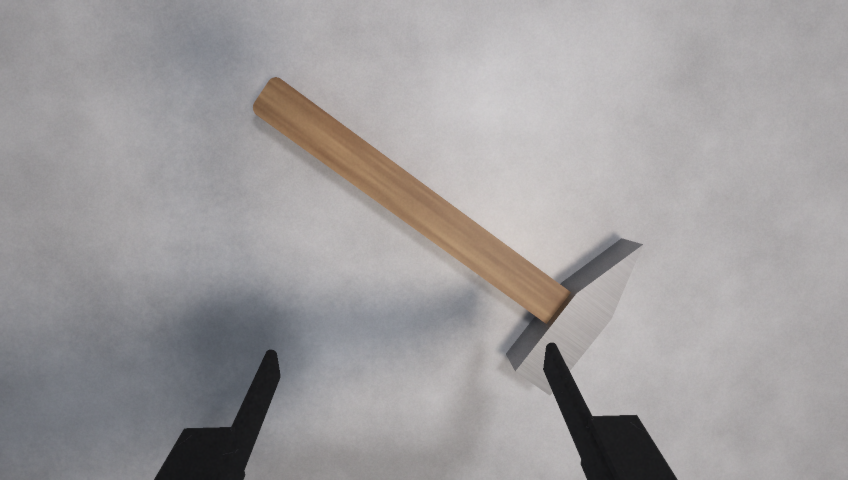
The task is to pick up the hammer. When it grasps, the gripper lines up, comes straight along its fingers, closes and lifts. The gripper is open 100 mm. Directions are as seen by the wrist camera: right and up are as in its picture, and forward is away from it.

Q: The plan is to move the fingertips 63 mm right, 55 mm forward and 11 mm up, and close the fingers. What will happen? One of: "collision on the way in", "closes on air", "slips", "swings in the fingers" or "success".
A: success

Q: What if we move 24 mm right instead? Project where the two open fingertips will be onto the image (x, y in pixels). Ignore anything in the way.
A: [343, 365] and [607, 358]
